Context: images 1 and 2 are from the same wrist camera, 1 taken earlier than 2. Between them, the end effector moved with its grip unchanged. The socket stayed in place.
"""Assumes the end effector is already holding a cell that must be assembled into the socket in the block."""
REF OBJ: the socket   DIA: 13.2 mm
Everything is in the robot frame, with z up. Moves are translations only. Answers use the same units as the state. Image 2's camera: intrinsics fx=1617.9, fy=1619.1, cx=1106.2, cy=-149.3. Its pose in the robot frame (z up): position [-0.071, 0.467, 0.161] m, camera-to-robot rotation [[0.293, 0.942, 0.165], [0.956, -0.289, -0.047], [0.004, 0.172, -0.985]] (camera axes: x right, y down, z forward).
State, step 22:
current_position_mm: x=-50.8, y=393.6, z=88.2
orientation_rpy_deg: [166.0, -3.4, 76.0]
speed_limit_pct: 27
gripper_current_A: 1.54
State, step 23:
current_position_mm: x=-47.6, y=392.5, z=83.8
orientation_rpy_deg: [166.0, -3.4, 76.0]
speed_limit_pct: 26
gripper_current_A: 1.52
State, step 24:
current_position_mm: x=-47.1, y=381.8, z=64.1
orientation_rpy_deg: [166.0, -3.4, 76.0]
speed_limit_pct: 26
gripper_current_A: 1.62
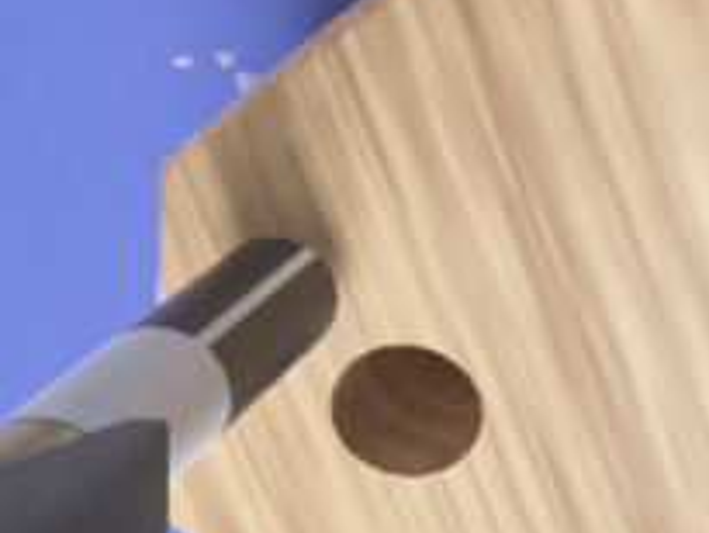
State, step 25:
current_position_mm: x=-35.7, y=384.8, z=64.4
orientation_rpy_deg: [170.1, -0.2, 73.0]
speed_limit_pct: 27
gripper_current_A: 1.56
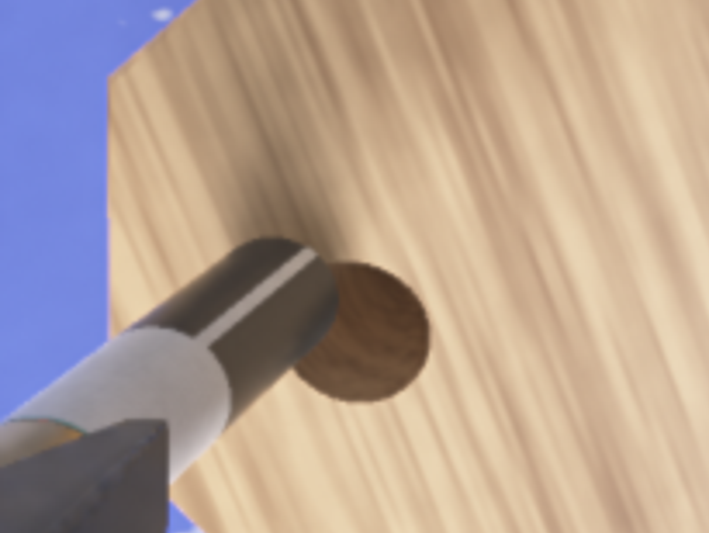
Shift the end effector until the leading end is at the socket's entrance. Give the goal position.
x=-29.6, y=387.8, z=61.3

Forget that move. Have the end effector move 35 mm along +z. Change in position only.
x=0.0, y=0.0, z=35.0

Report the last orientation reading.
[170.1, -0.2, 73.0]
